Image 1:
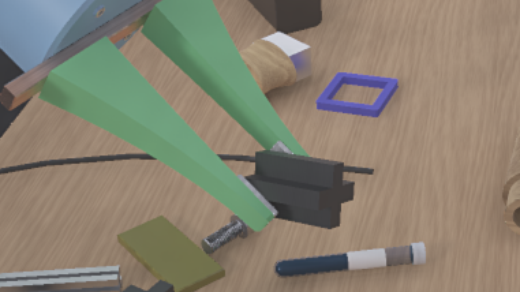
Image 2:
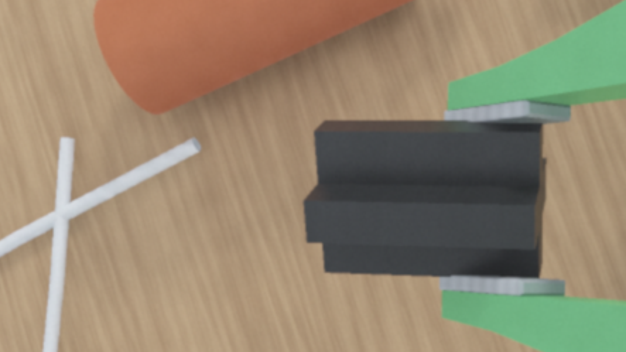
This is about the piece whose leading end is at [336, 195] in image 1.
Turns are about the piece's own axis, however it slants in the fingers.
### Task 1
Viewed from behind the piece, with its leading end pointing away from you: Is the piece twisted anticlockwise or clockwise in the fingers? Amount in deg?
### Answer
21° anticlockwise
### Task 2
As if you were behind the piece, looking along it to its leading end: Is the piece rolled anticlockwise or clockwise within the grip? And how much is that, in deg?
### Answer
21° anticlockwise
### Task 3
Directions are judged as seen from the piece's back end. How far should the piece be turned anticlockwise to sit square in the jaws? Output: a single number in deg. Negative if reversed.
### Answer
-21
